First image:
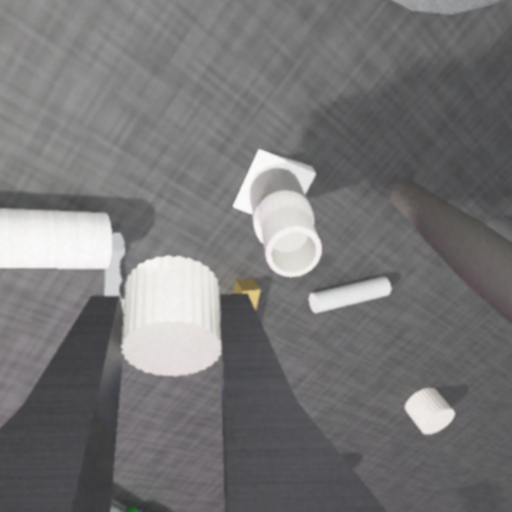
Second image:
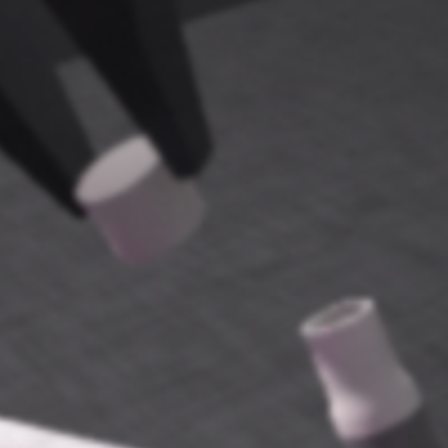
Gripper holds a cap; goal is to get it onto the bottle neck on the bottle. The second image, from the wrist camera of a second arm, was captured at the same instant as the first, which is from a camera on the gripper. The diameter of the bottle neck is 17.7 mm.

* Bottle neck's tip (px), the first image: (293, 252)
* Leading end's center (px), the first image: (172, 288)
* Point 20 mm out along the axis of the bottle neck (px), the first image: (303, 284)
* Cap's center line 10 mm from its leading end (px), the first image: (172, 318)
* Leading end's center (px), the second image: (162, 230)
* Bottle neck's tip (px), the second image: (336, 315)
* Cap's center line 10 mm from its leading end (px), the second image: (141, 198)
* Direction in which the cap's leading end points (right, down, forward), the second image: [0.41, 0.76, 0.50]
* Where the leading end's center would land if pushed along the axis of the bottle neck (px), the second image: (213, 344)
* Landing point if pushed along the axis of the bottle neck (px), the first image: (176, 237)
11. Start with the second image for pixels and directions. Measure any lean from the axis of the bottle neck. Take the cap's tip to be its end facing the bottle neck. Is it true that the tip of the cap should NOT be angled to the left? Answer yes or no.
no
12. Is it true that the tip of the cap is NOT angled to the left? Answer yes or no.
yes
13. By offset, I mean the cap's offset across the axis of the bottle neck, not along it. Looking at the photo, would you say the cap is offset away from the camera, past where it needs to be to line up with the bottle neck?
Yes
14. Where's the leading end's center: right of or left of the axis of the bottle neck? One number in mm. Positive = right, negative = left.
-29.9
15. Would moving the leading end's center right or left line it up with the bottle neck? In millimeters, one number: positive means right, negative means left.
29.9
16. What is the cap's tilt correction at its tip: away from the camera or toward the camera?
The tip needs 18° toward the camera.
